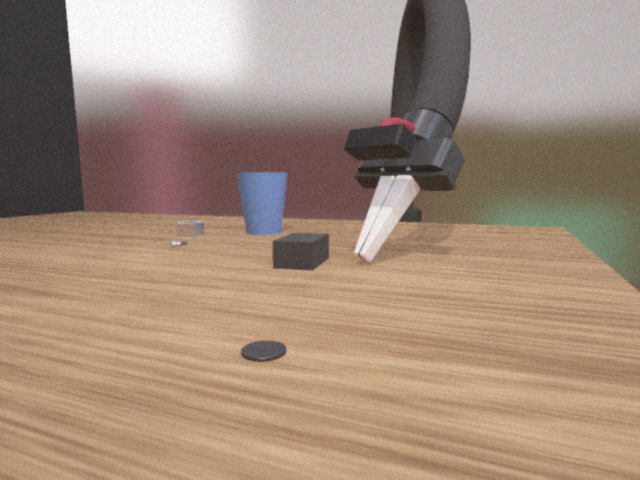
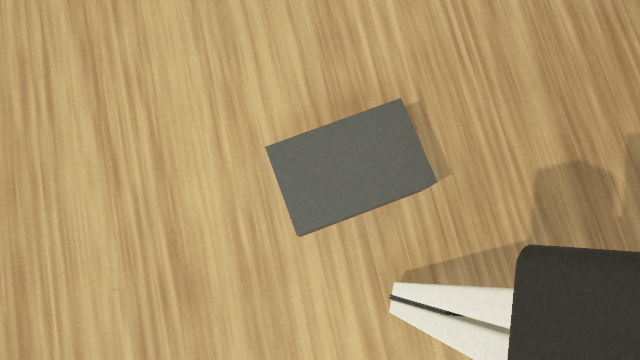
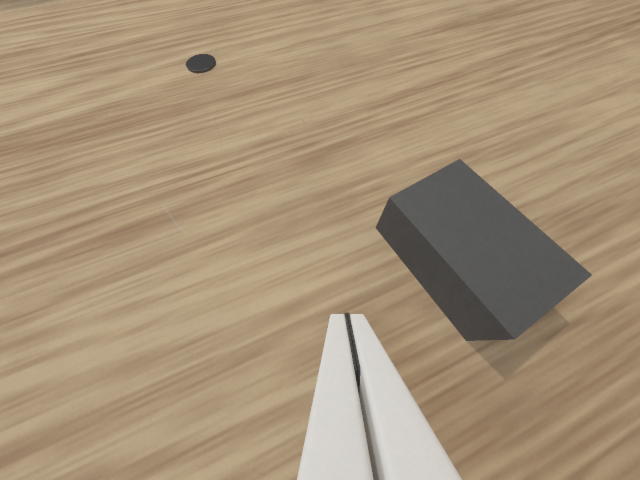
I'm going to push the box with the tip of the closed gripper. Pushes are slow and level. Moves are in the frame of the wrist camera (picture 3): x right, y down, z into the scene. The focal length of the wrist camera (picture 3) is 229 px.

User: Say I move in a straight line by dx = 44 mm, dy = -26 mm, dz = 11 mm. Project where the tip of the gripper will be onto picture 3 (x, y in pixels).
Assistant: (440, 262)

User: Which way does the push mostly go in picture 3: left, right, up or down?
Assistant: right

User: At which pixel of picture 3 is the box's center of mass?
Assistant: (462, 246)

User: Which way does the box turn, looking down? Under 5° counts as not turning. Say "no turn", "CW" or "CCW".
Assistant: no turn
